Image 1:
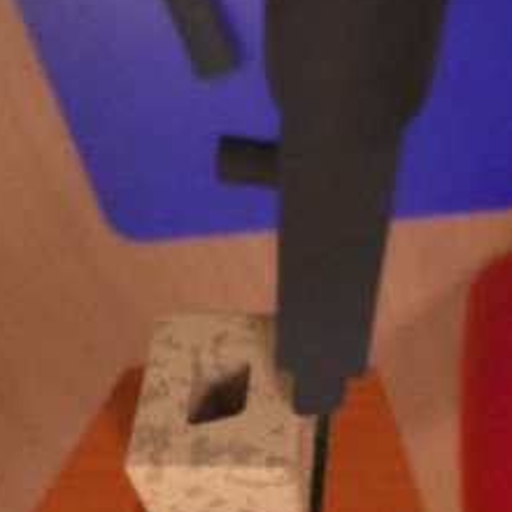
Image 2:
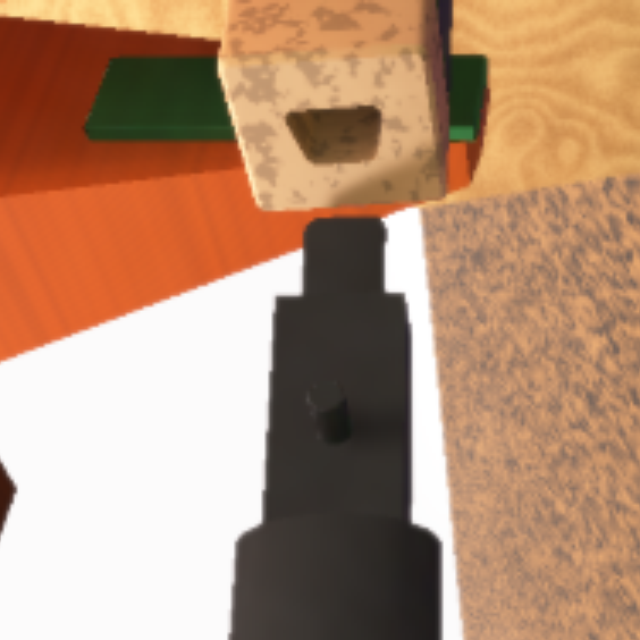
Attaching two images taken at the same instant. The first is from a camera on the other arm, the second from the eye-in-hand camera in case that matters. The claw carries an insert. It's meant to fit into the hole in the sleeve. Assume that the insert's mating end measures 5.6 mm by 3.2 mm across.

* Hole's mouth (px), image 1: (220, 385)
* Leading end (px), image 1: (320, 389)
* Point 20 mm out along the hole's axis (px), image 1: (140, 135)
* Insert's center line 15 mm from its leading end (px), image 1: (336, 219)
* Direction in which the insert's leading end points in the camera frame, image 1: [-0.12, 0.56, 0.82]
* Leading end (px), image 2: (349, 231)
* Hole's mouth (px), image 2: (337, 136)
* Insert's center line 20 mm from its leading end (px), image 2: (340, 481)
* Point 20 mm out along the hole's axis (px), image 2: (316, 362)
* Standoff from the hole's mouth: 0.3 mm
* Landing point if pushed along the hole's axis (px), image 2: (349, 227)
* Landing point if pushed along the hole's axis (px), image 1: (321, 392)
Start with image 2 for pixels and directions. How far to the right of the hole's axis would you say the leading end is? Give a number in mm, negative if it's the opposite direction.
1.3
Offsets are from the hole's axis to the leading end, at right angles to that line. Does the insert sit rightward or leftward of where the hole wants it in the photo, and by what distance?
Rightward, 1.3 mm
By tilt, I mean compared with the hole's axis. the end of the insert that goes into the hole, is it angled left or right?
left
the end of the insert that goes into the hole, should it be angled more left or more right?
right
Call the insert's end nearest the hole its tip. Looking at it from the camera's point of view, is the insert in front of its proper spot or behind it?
behind
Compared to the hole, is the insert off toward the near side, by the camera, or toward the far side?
Toward the far side, 6.5 mm.
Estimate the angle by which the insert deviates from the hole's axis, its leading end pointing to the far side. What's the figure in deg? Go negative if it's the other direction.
-8
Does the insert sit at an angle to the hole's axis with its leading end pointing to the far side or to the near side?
Near side
